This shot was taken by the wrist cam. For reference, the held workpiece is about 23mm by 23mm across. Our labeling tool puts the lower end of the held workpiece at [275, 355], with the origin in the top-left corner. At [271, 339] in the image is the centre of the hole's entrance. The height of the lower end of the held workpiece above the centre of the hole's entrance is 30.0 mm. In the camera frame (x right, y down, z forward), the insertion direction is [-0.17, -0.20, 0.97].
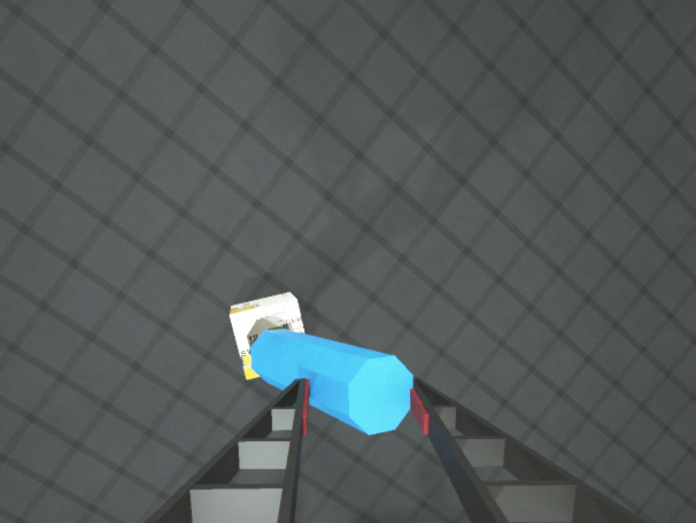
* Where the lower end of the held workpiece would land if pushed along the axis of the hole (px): [271, 342]
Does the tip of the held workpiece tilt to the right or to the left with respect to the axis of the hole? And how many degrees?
Left, 19°
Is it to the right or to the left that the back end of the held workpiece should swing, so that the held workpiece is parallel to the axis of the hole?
Left
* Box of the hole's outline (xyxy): [247, 315, 295, 363]
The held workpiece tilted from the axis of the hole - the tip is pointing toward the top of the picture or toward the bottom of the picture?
Down
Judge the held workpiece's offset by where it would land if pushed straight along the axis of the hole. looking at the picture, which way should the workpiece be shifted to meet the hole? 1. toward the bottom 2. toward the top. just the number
2
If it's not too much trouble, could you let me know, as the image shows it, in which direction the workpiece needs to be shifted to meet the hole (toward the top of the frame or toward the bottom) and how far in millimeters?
Toward the top of the frame, 1.5 mm
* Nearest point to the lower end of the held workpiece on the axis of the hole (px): [275, 352]
